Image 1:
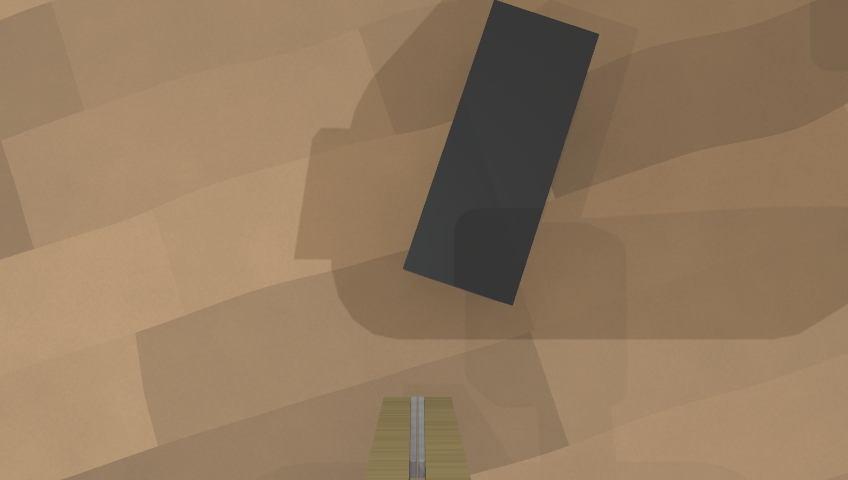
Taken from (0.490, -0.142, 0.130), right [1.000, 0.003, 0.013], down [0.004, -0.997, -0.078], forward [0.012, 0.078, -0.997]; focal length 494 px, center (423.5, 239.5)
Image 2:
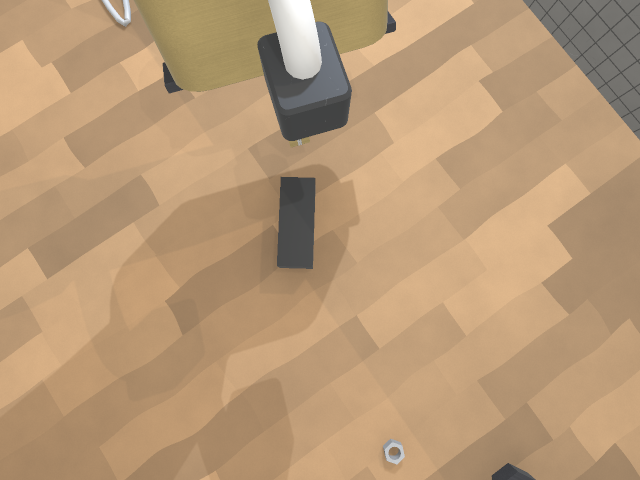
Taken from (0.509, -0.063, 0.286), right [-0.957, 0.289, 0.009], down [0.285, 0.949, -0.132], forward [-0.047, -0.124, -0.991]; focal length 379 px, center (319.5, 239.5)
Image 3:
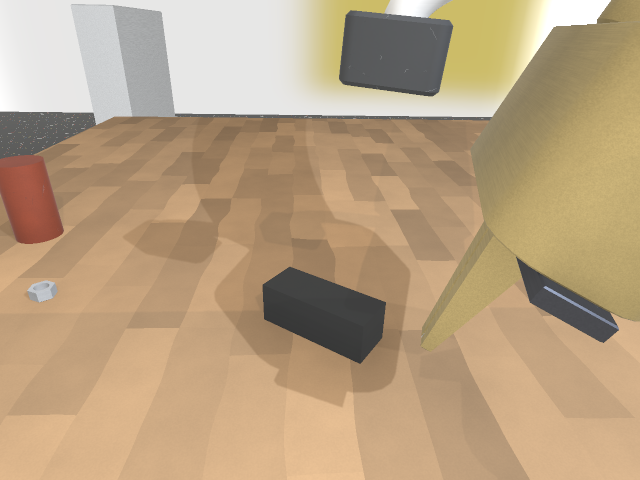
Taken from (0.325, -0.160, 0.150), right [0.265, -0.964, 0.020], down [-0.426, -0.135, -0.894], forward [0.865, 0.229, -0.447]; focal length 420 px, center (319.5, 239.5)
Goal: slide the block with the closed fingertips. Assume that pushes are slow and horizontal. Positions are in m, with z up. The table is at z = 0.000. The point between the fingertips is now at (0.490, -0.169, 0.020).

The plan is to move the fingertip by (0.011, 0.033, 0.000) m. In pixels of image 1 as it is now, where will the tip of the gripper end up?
(468, 253)

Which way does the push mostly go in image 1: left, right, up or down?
up

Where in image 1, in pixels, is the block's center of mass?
(494, 161)

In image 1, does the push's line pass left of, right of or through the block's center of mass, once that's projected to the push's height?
Through it

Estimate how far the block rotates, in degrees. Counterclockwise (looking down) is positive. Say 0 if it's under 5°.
0
